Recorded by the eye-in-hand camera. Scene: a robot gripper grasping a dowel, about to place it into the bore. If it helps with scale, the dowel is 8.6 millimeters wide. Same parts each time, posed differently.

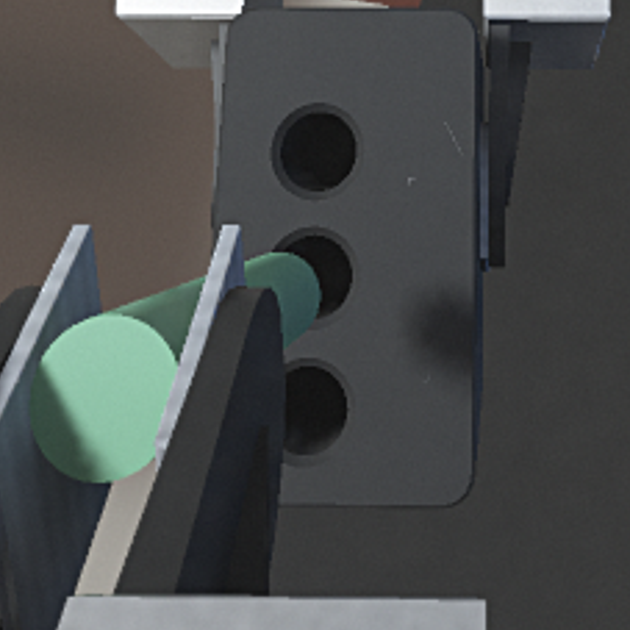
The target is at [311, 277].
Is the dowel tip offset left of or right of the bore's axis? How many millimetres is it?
0.0 mm
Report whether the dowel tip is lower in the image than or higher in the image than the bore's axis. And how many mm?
0.0 mm
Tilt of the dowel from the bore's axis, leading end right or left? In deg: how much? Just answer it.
0°
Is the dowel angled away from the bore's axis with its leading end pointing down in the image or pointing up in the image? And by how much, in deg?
0°
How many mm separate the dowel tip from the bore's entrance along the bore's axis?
Can't tell exactly from nearly end-on: roughly 18 to 35 mm. A side view would help.

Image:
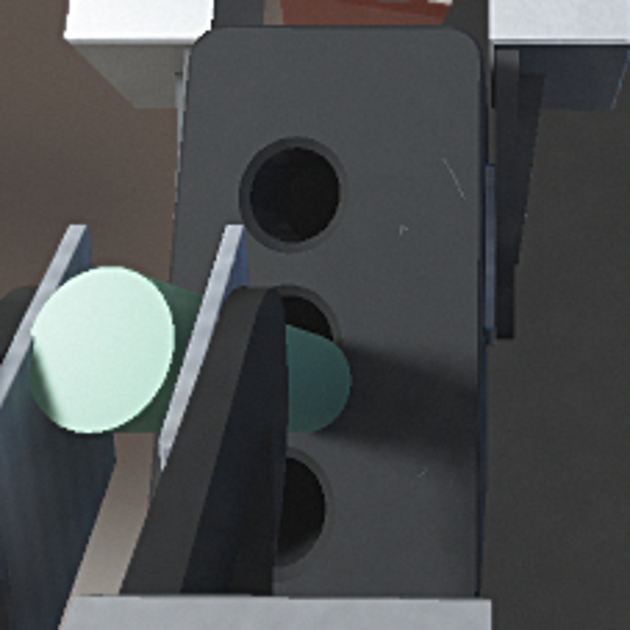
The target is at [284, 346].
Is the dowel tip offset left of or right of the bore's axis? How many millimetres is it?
right, 2.5 mm
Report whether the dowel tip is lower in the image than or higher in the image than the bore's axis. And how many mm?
lower, 3.1 mm
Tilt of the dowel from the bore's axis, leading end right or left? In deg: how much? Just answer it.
right, 4°
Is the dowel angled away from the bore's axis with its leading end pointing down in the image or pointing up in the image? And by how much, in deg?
down, 7°
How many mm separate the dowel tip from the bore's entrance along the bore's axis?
Can't tell exactly from nearly end-on: roughly 0 to 10 mm. A side view would help.

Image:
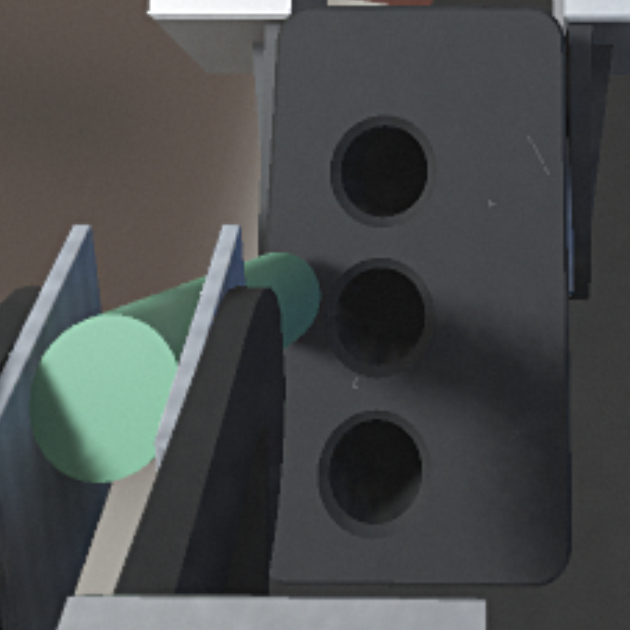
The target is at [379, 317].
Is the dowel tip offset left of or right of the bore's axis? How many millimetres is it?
left, 9.9 mm
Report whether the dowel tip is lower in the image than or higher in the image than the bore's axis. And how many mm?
higher, 2.3 mm
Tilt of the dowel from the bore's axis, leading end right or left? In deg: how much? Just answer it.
0°
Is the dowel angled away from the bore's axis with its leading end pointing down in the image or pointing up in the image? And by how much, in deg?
0°
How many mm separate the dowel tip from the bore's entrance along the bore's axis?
Can't tell exactly from nearly end-on: roughly 0 to 14 mm. A side view would help.

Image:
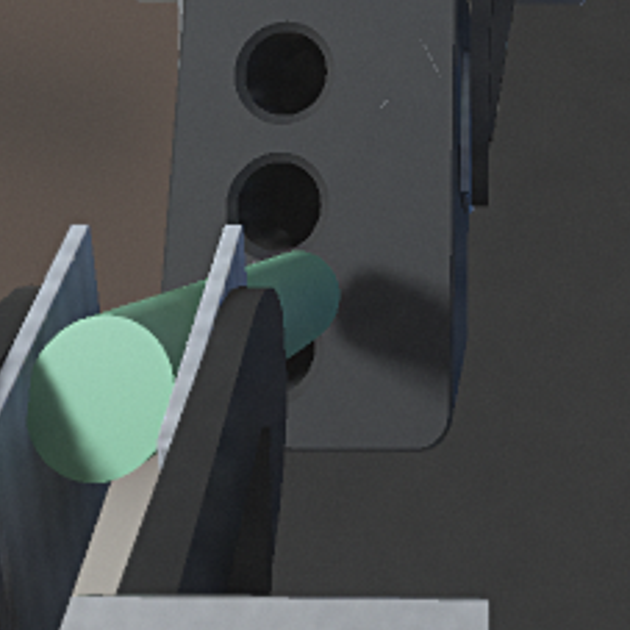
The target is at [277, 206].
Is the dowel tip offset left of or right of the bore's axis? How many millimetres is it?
right, 4.1 mm
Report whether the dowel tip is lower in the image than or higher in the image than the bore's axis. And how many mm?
lower, 8.3 mm
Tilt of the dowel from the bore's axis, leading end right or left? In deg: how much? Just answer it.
right, 2°
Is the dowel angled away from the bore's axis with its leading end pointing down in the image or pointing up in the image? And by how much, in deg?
0°
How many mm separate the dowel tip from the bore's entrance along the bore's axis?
Can't tell exactly from nearly end-on: roughly 5 to 20 mm. A side view would help.

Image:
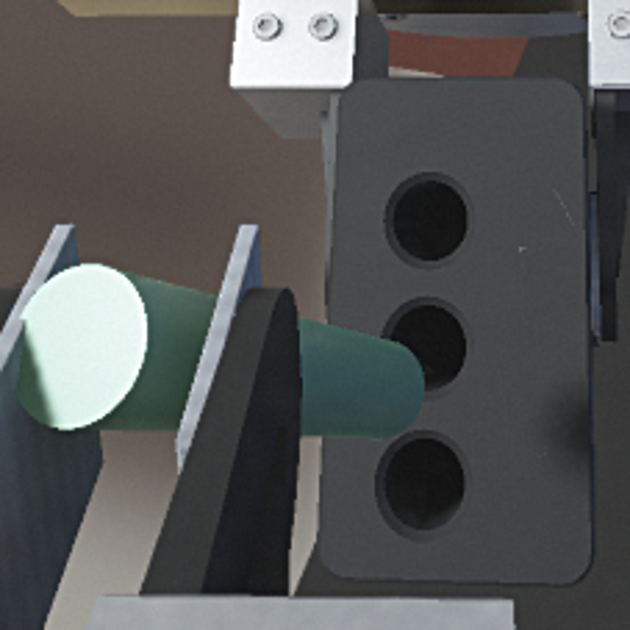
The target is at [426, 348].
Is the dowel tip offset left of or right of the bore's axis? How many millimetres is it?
left, 0.6 mm
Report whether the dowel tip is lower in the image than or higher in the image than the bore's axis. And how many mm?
lower, 1.6 mm
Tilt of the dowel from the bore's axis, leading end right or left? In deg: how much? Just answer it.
right, 9°
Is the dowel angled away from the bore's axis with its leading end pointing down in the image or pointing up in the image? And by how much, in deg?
down, 7°
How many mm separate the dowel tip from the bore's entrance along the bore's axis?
Can't tell exactly from nearly end-on: roughly 24 to 41 mm. A side view would help.

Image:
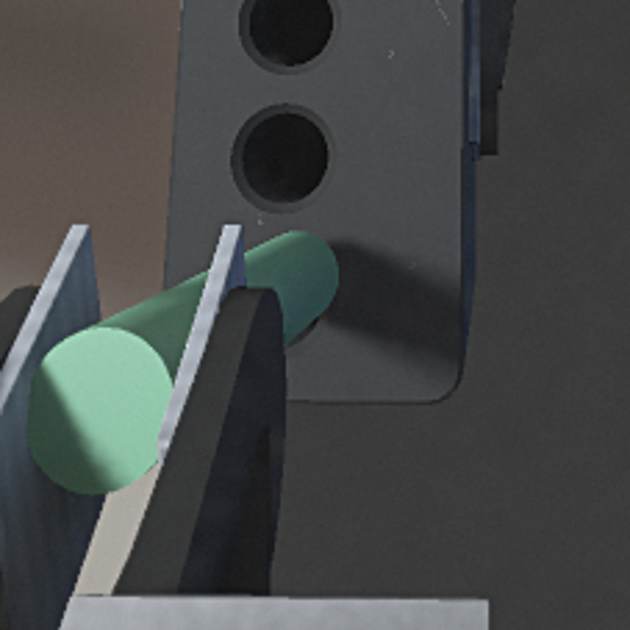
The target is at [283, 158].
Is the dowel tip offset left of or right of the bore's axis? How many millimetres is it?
right, 2.7 mm
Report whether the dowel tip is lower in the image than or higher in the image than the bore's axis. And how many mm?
lower, 11.1 mm
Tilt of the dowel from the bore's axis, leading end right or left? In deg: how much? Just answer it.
right, 2°
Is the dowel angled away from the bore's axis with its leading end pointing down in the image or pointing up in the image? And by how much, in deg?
0°
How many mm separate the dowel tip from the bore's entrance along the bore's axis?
Can't tell exactly from nearly end-on: roughly 0 to 16 mm. A side view would help.

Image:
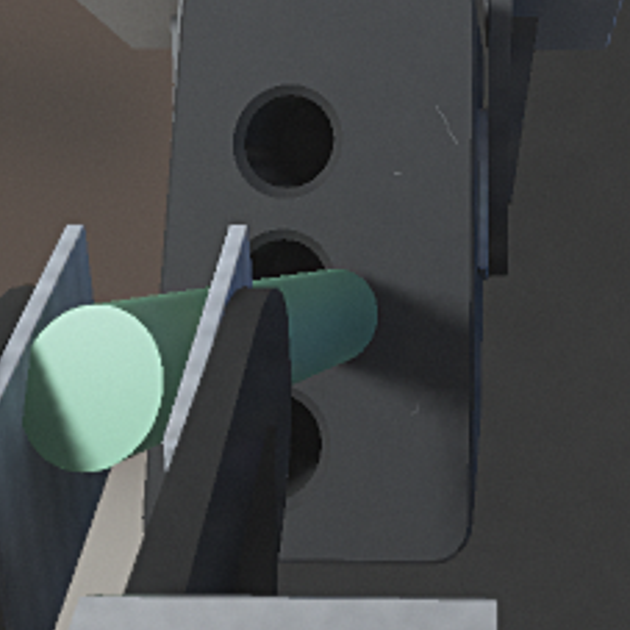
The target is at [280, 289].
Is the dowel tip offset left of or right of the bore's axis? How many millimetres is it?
right, 5.7 mm
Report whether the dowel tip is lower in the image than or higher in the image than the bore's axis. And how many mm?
lower, 2.3 mm
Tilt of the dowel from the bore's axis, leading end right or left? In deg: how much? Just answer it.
right, 7°
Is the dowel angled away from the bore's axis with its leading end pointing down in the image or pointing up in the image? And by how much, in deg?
down, 2°
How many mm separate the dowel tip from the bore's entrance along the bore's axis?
Can't tell exactly from nearly end-on: roughly 0 to 10 mm. A side view would help.

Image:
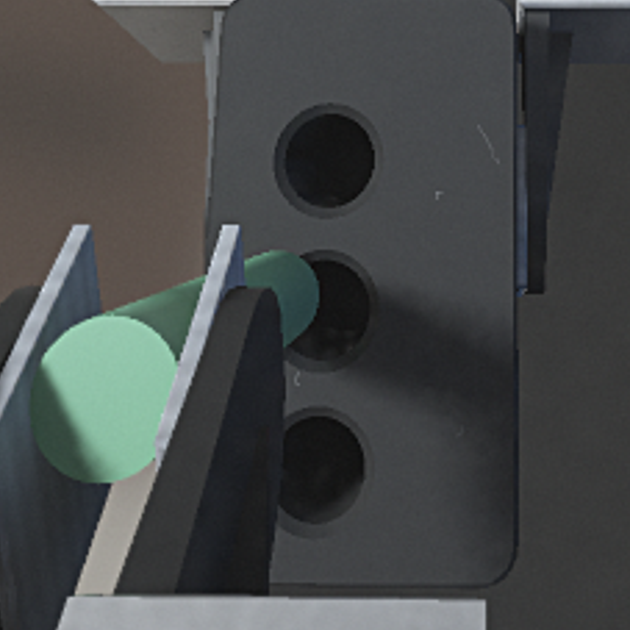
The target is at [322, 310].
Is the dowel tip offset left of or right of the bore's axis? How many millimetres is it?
left, 4.7 mm
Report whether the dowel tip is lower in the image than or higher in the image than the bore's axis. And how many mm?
higher, 1.3 mm
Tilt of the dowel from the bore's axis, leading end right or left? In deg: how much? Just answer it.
0°
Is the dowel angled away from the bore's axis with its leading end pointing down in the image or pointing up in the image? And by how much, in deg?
0°
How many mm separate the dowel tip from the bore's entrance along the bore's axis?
Can't tell exactly from nearly end-on: roughly 0 to 10 mm. A side view would help.
